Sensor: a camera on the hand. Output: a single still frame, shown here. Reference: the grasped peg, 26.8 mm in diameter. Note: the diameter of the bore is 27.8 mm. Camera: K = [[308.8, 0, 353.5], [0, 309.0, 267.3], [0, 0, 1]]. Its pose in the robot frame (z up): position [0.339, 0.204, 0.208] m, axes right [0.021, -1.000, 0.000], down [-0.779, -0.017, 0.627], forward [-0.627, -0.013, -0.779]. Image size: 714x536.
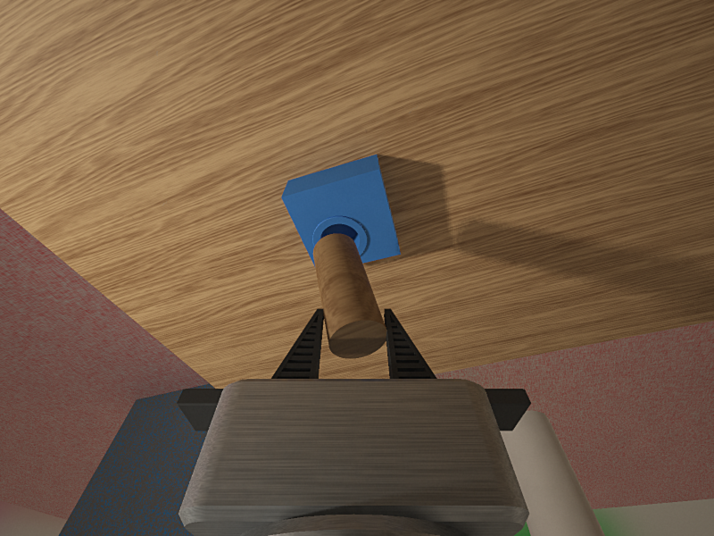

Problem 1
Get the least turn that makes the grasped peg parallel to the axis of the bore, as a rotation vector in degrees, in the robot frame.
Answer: [-12, 1, 0]

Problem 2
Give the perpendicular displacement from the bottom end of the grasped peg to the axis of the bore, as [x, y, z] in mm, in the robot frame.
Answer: [-10.8, -1.9, 0.0]

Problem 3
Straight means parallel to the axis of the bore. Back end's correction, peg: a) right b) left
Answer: b

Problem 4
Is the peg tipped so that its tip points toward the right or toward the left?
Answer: Its tip points toward the left.

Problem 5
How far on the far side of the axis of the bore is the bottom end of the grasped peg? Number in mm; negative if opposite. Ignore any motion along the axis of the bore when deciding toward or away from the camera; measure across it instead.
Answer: -10.6

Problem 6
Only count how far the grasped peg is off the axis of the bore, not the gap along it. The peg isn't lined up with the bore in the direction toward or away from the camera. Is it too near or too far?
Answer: Too near

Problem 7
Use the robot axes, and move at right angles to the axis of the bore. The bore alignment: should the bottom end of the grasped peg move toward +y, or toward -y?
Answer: -y

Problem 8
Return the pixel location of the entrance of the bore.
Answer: (339, 241)

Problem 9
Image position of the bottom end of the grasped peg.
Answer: (335, 252)

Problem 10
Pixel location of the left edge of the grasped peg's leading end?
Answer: (313, 253)

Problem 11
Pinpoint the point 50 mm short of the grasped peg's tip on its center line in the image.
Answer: (351, 312)

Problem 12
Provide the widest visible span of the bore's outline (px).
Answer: 40 px

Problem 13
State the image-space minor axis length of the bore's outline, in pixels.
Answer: 33 px

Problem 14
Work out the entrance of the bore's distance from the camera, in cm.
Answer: 21.7 cm

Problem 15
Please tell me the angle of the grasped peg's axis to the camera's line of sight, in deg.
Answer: 37°

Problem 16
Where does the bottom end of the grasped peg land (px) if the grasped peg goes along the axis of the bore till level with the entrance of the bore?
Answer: (337, 227)

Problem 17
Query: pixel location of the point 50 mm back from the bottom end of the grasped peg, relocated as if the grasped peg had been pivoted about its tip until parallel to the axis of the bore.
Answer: (330, 313)

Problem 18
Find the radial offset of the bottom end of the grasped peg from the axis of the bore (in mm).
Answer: 11.0 mm
